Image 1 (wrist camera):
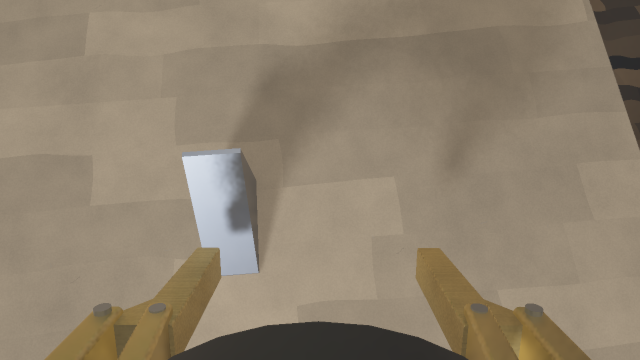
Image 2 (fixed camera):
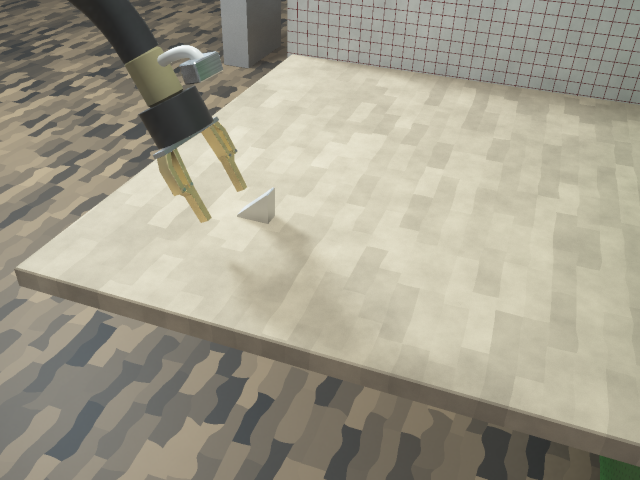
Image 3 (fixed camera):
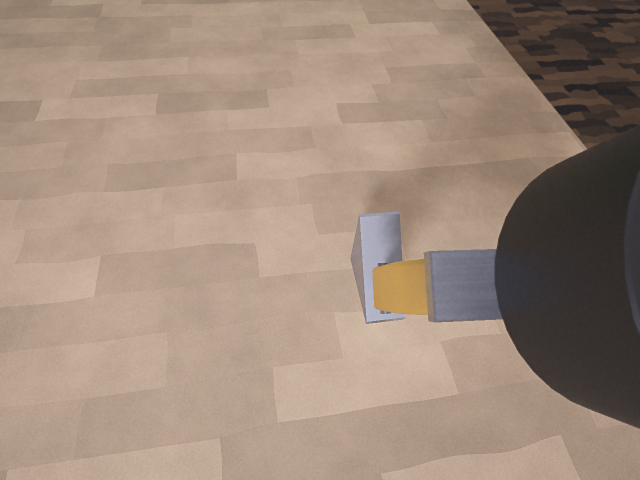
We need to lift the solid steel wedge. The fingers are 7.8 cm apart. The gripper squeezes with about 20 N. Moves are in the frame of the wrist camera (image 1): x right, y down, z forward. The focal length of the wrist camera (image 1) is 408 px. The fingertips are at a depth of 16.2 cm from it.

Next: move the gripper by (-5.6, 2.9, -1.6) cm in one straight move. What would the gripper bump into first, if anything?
Nothing
